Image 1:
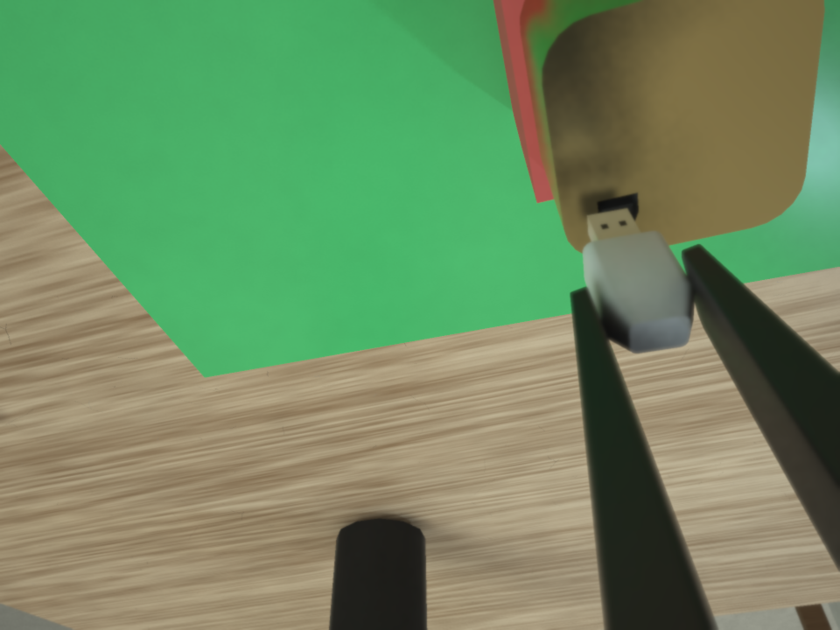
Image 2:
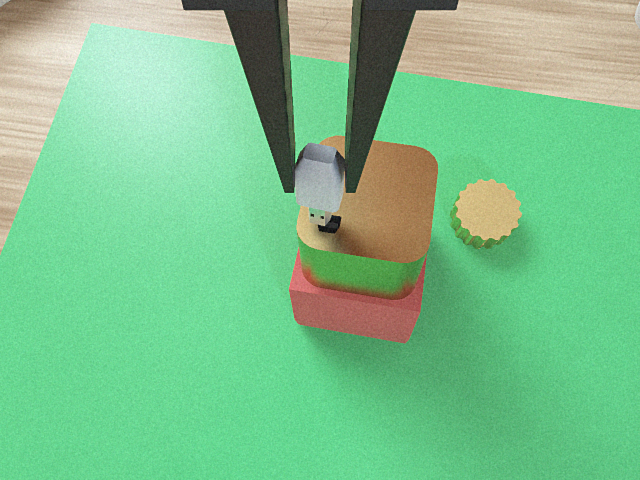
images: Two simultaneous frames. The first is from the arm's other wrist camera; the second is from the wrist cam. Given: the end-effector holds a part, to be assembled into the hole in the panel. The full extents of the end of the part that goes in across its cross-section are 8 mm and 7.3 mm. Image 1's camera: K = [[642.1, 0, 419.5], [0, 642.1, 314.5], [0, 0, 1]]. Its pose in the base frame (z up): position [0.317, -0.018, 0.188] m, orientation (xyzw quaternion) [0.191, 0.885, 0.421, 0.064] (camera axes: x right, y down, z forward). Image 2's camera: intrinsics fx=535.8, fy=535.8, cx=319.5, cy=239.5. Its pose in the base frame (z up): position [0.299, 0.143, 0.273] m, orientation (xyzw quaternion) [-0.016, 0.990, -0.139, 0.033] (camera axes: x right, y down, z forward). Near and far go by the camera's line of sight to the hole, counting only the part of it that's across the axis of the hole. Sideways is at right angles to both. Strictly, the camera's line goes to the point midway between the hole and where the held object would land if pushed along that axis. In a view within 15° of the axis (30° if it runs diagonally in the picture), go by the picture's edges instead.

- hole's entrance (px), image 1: (618, 212)
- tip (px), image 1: (607, 226)
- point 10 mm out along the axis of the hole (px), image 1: (630, 238)
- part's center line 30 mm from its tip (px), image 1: (649, 313)
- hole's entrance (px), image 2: (328, 223)
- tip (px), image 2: (319, 216)
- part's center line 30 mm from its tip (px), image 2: (319, 164)
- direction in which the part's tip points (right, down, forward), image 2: [0.00, 0.49, 0.87]
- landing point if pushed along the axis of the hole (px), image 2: (320, 222)
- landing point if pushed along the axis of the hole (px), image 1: (602, 216)

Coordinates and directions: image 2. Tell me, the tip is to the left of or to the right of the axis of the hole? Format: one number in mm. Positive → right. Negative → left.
-3

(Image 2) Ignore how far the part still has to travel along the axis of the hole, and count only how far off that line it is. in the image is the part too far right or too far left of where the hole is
too far left

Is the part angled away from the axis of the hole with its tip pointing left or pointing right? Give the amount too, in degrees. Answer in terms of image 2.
left, 1 degree

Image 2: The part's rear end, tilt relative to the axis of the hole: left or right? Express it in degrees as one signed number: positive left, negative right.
-1

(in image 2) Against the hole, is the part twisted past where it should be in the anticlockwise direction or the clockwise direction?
clockwise

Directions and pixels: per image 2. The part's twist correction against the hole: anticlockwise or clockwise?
The twist correction is anticlockwise.

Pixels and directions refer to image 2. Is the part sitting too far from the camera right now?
Yes

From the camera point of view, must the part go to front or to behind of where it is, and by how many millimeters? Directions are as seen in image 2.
To front, 1 mm

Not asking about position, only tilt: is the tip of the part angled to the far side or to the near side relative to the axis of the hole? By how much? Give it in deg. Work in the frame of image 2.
near side, 2 degrees

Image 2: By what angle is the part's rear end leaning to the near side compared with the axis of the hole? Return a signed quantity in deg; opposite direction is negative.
-2

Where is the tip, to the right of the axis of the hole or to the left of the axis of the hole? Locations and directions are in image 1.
left

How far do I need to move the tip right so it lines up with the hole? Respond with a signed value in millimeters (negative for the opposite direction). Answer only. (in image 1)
3

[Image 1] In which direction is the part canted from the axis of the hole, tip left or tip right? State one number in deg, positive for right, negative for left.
-1

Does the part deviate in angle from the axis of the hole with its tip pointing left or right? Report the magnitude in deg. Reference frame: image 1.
left, 1 degree

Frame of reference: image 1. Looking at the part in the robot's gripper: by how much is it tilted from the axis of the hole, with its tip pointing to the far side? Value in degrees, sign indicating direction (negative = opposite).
2

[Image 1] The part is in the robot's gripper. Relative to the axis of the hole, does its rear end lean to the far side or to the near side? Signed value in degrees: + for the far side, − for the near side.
-2
